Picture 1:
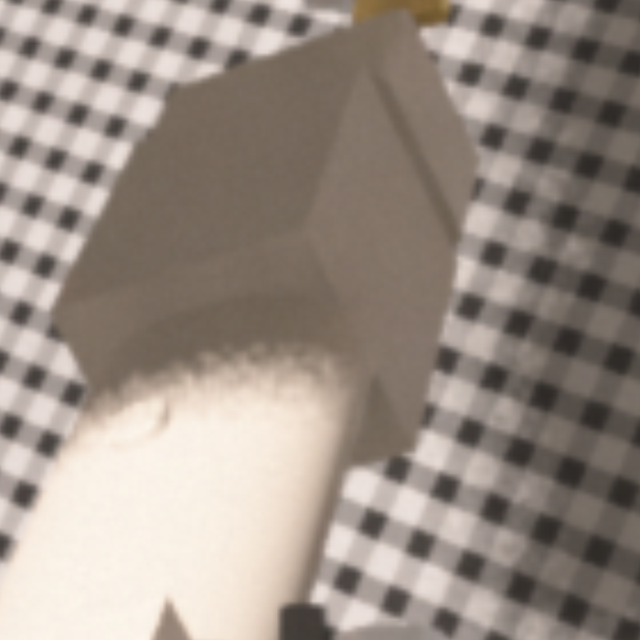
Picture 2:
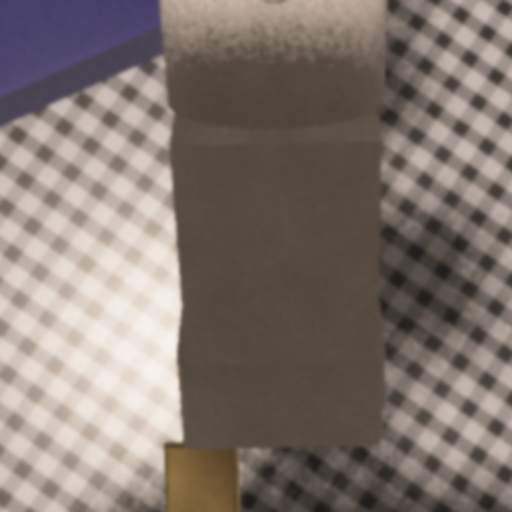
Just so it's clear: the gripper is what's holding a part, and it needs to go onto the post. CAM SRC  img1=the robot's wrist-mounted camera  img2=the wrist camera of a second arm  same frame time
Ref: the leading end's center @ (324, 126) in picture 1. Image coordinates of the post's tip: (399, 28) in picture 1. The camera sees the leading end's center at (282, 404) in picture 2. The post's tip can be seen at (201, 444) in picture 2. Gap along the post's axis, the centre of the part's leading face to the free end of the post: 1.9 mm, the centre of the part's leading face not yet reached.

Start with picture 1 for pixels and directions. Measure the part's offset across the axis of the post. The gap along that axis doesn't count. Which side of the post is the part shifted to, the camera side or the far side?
The far side, 7.1 mm.
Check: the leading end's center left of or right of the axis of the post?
Left
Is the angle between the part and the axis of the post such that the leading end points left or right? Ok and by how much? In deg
Right, 7°
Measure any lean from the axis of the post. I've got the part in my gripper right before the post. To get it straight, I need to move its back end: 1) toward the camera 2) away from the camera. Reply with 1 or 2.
2
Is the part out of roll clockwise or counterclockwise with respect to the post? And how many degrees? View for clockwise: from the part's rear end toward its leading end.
Counterclockwise, 1°
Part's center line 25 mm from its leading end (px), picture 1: (250, 327)
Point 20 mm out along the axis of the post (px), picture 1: (385, 245)
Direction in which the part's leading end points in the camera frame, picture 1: [0.20, -0.36, 0.91]
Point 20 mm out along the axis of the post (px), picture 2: (195, 228)
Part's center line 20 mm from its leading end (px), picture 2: (278, 217)
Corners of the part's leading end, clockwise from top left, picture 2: (191, 364), (372, 360), (383, 447), (182, 452)
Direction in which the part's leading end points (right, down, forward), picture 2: [0.01, 0.86, 0.51]
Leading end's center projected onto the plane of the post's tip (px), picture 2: (282, 423)
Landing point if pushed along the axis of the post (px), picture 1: (326, 107)
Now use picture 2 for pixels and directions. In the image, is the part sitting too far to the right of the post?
Yes
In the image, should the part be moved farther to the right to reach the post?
No
